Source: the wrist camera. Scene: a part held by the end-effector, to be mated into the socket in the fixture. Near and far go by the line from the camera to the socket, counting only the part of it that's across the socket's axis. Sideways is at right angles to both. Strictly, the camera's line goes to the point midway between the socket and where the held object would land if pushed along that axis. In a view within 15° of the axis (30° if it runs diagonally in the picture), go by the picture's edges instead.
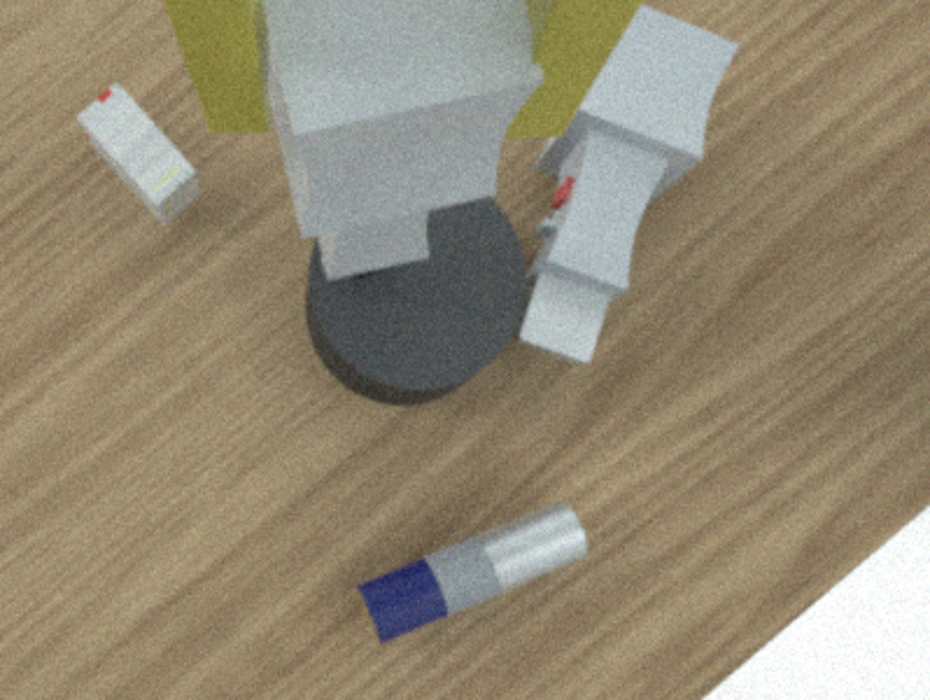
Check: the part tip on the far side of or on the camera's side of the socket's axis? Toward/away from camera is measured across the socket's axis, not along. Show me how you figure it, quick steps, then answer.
Lower end at [364, 262], socket at [389, 257]
Gap along the axis ≈ 5.4 mm
Pushed straight in, it lands at [362, 269]
Its miss has a component of 21.3 px towards the camera
Scale that way ≈ 3.88 px/mm
Offset = 21.3 / 3.88 = 5.5 mm
=> Camera's side
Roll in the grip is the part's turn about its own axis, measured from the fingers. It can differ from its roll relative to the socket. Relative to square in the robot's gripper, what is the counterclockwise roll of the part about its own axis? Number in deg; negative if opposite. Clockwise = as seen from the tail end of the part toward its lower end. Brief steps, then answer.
Across its lower end, its midline runs from [326, 270] to [403, 253]
Square in the fingers, that would run from [325, 261] to [404, 262]
So it's rolled about 14° counterclockwise
=> +14
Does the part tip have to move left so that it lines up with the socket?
No
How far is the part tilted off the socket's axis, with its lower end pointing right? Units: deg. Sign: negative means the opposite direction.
+6
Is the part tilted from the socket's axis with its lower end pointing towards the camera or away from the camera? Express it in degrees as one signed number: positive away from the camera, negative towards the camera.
-3
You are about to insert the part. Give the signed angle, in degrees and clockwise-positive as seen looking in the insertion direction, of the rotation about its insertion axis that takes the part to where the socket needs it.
-6°
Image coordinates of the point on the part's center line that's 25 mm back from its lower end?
[369, 213]
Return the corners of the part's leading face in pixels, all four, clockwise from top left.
[323, 261], [401, 244], [405, 262], [328, 279]
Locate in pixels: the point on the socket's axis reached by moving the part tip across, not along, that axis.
[392, 250]
